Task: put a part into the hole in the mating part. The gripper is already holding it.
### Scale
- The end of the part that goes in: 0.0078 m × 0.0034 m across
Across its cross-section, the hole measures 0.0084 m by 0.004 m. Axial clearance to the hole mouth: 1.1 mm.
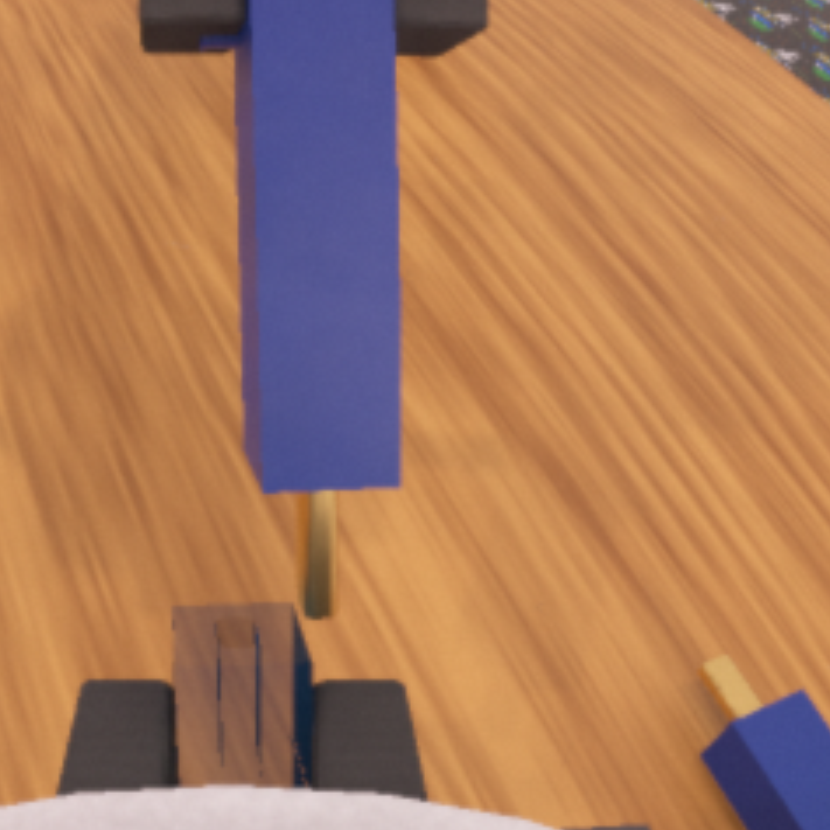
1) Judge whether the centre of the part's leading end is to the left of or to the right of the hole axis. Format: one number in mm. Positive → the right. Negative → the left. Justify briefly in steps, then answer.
Tip at (316, 607), hole at (237, 632)
Gap along the axis ≈ 1.1 mm
Pushed straight in, it lands at (316, 617)
Its miss has a component of 79.6 px to the right
Scale that way ≈ 10.04 px/mm
Offset = 79.6 / 10.04 = 7.9 mm
=> +7.9

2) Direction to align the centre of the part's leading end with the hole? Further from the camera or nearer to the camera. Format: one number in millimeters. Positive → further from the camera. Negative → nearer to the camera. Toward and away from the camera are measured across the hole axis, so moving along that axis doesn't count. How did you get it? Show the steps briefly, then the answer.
Tip at (316, 607), hole at (237, 632)
Gap along the axis ≈ 1.1 mm
Pushed straight in, it lands at (316, 617)
Its miss has a component of 14.5 px further from the camera
Scale that way ≈ 3.47 px/mm
Offset = 14.5 / 3.47 = 4.2 mm
=> -4.2

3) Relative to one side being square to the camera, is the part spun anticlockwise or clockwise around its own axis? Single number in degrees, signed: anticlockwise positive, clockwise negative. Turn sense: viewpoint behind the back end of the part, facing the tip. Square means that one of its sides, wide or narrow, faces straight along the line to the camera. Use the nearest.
+8
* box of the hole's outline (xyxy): [215, 617, 259, 648]
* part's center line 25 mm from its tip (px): (313, 359)
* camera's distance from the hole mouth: 10.9 cm
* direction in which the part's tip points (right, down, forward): [0.02, 0.97, 0.24]
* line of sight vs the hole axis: 69 deg
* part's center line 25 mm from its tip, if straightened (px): (316, 359)
